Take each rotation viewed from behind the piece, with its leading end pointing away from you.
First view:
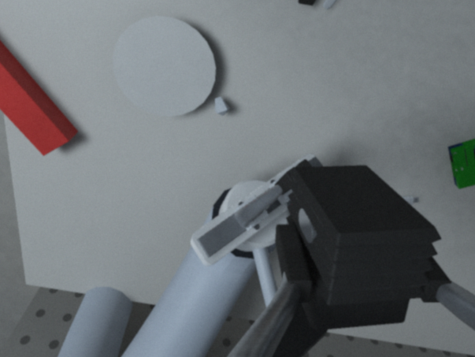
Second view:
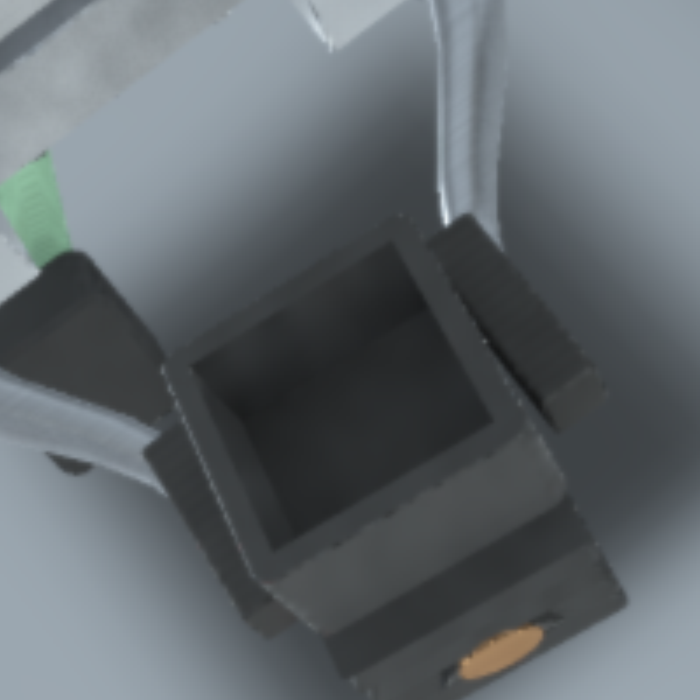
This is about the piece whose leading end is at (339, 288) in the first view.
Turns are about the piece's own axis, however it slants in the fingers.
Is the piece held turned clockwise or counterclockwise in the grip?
Counterclockwise
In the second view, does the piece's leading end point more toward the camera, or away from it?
Toward
